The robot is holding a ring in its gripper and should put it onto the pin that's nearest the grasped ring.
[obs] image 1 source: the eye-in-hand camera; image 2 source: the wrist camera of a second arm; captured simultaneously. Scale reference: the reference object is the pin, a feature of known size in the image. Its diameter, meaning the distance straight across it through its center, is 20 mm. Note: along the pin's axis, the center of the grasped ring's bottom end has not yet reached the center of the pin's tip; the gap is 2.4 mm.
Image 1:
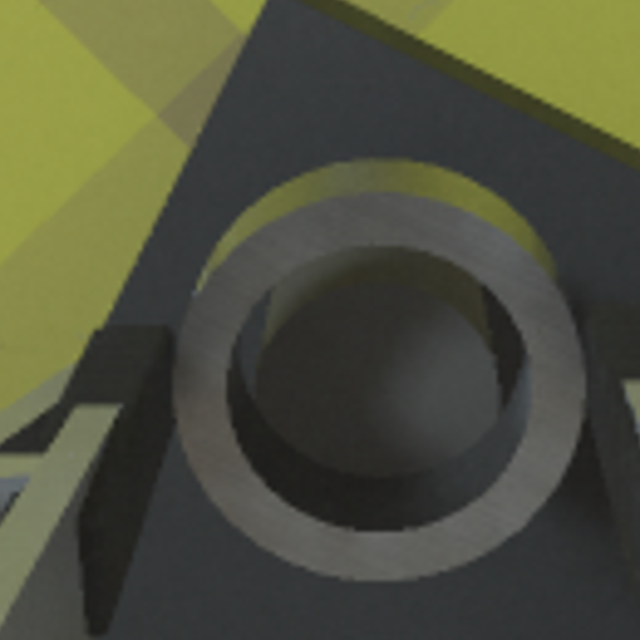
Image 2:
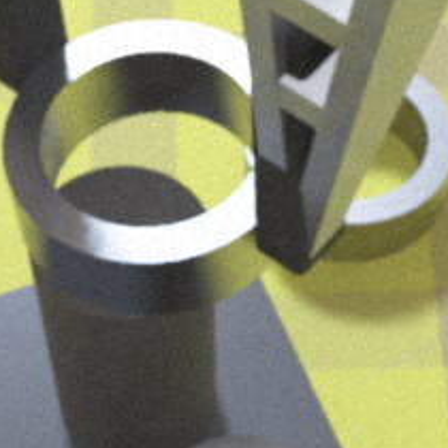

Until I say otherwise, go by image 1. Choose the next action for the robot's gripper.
Move the ring 0.57 cm further from the camera. Then guide it straight on.
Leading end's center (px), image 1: (381, 344)
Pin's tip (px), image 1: (376, 401)
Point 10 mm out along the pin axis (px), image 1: (376, 448)
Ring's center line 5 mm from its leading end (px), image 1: (380, 366)
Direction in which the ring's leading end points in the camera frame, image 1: [-0.02, -0.22, 0.98]
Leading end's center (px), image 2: (158, 196)
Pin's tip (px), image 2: (120, 240)
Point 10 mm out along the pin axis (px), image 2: (113, 182)
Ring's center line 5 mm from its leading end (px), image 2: (154, 167)
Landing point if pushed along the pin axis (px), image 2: (159, 209)
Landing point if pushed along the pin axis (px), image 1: (381, 334)
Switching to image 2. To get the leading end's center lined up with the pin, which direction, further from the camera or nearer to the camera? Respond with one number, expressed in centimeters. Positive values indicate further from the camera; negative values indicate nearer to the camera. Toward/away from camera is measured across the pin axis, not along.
-0.35
